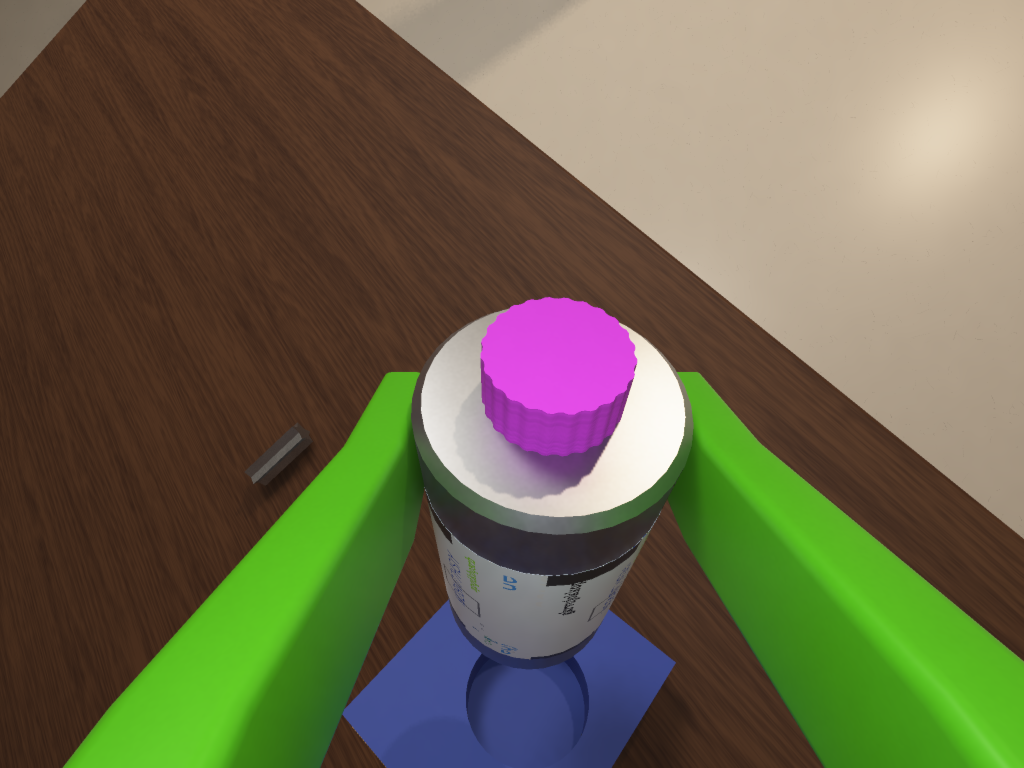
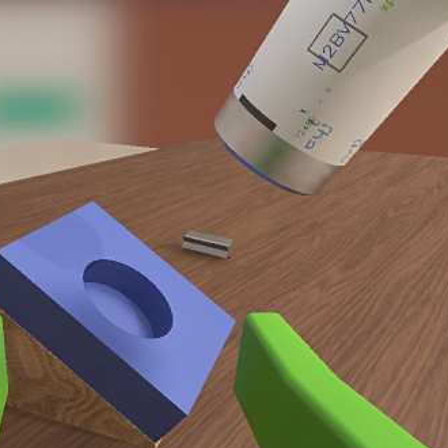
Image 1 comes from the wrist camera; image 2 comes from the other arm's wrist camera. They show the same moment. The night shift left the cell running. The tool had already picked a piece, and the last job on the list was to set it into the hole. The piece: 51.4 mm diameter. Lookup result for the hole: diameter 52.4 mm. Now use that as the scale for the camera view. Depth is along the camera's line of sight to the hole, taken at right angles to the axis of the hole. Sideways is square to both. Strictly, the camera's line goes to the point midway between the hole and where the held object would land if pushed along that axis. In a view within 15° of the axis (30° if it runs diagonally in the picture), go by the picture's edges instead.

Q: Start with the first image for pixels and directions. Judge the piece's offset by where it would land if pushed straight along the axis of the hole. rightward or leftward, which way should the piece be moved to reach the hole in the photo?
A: rightward

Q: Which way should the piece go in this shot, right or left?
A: It should go right.

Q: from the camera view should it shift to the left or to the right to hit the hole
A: to the right

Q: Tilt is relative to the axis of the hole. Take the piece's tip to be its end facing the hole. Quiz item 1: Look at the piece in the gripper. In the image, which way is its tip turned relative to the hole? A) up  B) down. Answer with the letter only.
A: A

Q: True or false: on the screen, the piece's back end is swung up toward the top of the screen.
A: False

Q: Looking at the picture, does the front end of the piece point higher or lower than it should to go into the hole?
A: higher

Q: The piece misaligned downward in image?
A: No
